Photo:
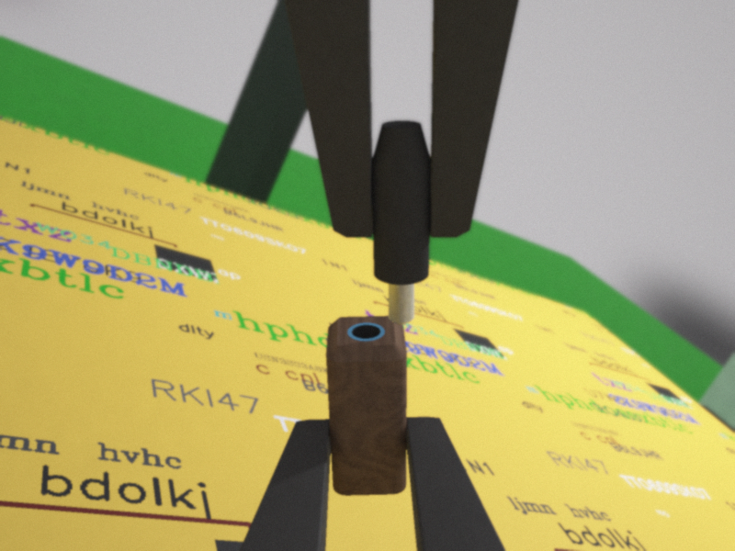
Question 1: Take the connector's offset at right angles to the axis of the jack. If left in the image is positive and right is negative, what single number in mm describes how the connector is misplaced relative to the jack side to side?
-7.6 mm
